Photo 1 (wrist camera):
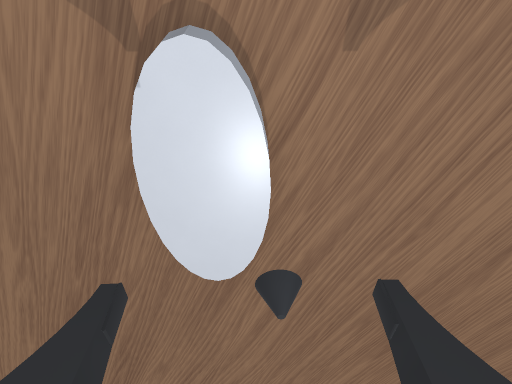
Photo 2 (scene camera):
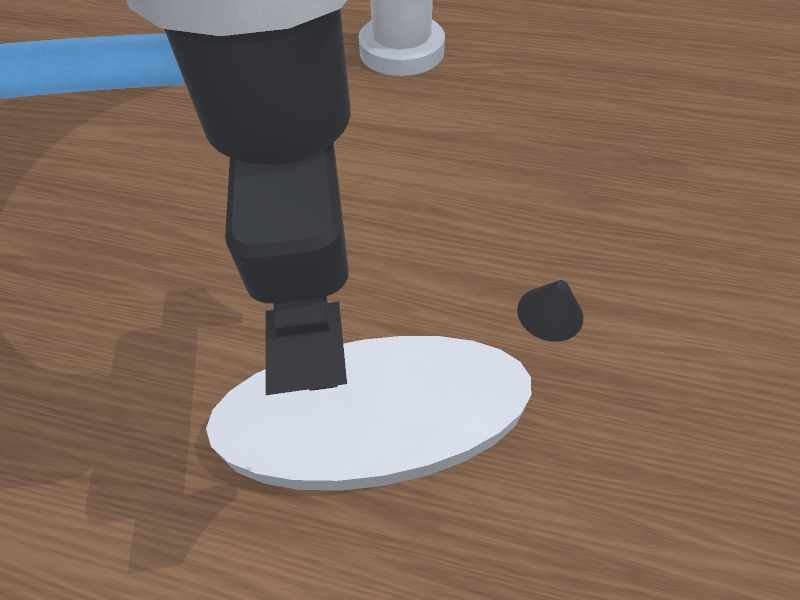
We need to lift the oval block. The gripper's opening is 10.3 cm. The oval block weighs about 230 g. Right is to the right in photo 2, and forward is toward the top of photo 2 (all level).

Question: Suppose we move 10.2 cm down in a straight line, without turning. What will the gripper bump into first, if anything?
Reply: The oval block
